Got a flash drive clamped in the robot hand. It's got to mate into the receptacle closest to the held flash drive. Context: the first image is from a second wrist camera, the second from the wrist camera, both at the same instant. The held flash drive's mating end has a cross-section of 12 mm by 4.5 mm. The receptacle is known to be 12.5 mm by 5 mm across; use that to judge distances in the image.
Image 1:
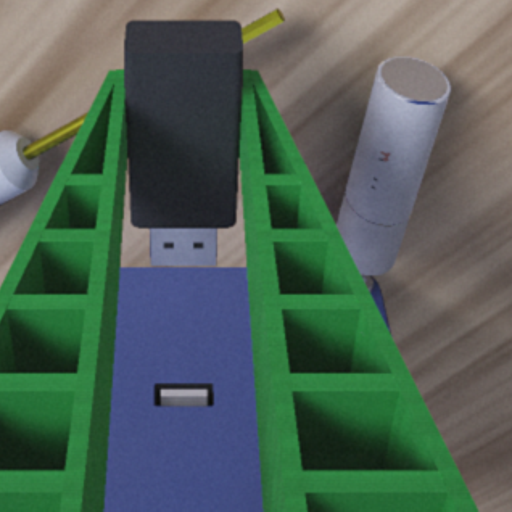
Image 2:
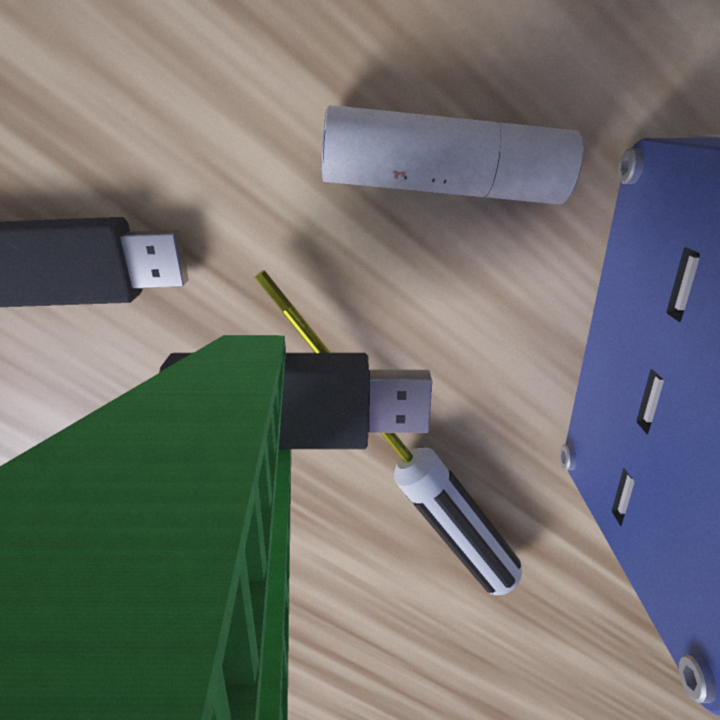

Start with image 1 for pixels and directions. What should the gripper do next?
It's lined up and straight, so guide it straight in.

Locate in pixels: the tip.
(183, 256)

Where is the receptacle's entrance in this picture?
(183, 394)

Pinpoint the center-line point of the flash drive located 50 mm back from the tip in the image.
(183, 37)

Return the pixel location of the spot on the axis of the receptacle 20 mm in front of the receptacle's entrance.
(183, 335)

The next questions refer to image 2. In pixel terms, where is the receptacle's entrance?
(649, 401)

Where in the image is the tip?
(429, 401)

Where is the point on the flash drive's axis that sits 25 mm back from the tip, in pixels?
(302, 401)

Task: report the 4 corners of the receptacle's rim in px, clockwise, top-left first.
(650, 367), (664, 379), (647, 435), (635, 421)

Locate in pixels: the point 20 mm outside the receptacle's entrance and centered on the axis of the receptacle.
(547, 401)

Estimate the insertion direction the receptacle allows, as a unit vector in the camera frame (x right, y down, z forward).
[1.00, 0.00, 0.00]

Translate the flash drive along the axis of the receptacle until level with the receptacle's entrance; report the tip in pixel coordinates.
(649, 402)

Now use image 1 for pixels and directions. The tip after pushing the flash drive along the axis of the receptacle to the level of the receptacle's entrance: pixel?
(183, 394)
